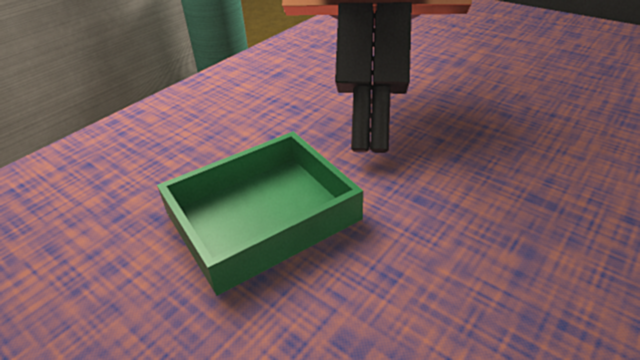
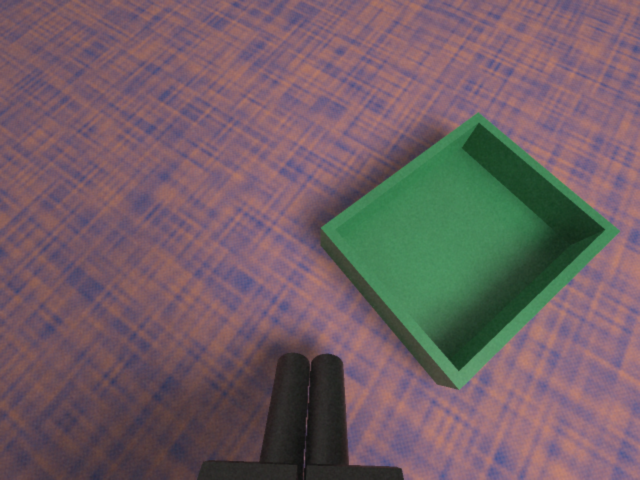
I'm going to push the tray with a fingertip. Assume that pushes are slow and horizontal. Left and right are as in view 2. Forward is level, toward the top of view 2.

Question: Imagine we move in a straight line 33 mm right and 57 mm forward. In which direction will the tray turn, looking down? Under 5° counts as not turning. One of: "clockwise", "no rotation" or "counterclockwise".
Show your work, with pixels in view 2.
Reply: The push goes from (310, 362) to (388, 219).
In view 2, it goes mostly up.
The center of mass is at (455, 241). Projected to the push's height, it's at (460, 238).
The push's line passes left of the center of mass.
Pushing up, left of the center of mass, turns it clockwise.
Answer: clockwise

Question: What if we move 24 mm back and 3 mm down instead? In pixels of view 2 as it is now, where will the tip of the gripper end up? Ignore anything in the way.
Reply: (310, 436)

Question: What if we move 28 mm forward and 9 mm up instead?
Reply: (310, 281)
